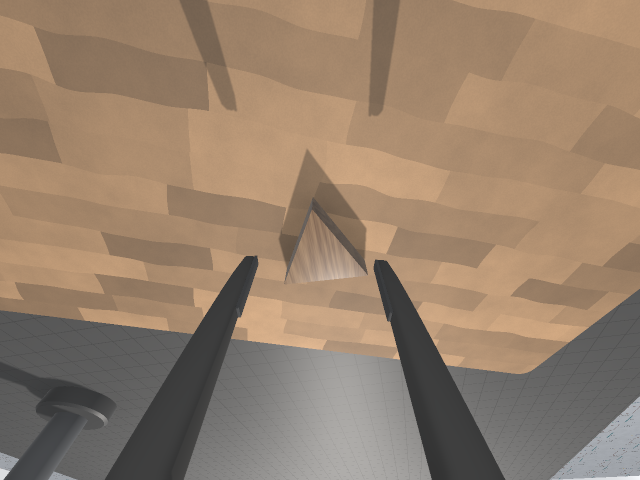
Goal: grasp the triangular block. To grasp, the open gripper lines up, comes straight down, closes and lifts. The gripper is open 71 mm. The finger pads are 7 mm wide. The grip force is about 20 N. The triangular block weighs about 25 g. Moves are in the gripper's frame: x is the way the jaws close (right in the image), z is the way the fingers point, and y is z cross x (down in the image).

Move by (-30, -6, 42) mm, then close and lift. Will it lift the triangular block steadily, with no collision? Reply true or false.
false

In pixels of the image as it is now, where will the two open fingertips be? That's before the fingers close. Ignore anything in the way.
(229, 216) and (325, 219)
